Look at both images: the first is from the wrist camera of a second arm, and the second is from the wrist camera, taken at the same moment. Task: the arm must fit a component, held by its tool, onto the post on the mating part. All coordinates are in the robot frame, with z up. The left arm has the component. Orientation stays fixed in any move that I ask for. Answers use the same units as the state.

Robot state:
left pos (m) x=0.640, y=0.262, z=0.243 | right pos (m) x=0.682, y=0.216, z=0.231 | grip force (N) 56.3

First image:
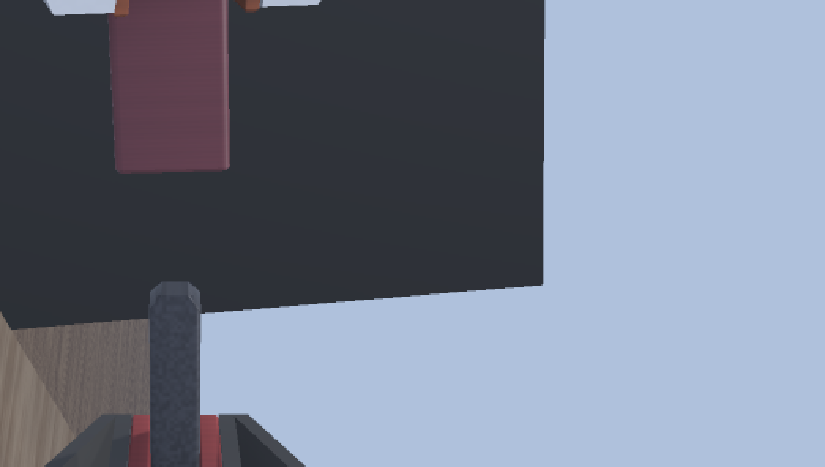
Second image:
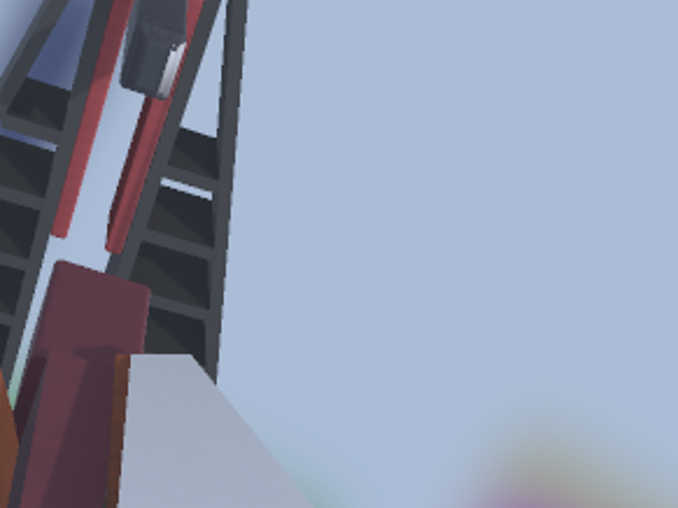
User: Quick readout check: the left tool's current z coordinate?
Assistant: 0.243
